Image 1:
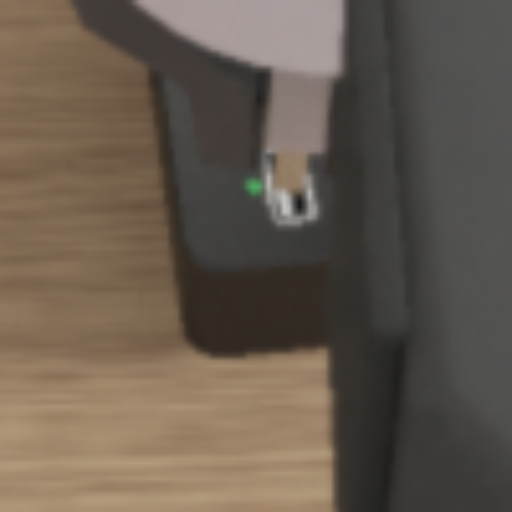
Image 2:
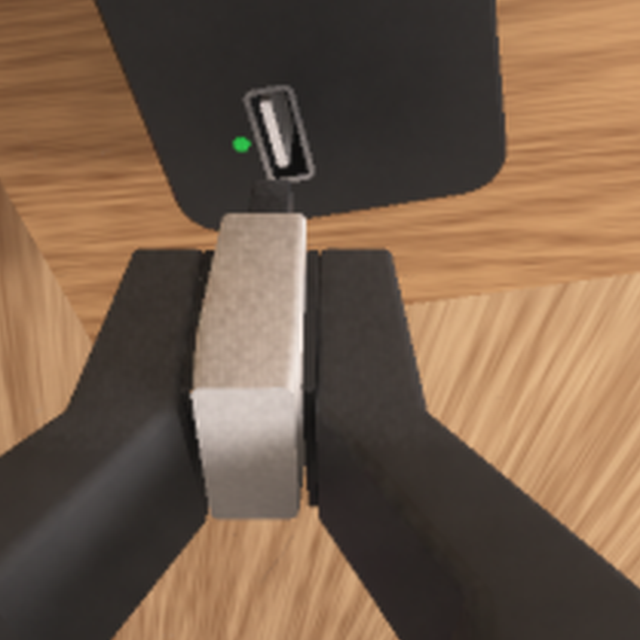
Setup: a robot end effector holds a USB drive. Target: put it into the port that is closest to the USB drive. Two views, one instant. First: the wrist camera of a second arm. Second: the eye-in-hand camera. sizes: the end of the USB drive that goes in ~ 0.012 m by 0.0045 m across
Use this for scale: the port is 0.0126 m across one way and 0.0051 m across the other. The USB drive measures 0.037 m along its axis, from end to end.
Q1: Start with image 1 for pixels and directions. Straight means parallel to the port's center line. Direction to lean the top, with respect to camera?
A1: Toward the camera.
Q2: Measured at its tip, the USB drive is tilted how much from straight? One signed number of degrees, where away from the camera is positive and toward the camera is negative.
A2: -2°
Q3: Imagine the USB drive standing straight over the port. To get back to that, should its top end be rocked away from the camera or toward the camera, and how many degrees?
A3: Toward the camera, 2 degrees.
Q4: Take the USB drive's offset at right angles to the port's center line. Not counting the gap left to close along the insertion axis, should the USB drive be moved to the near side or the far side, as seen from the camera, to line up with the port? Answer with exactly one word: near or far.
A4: far
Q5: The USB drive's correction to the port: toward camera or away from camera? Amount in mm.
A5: Away from camera, 5.1 mm.
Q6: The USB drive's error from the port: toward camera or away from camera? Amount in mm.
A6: Toward camera, 5.1 mm.
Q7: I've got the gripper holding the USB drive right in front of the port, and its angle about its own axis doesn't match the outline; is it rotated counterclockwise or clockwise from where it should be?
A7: It's rotated 12° clockwise from where it should be.
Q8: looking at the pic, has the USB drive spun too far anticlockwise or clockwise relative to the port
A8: clockwise
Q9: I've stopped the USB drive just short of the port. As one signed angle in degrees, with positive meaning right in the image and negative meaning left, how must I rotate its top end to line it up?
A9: -2°
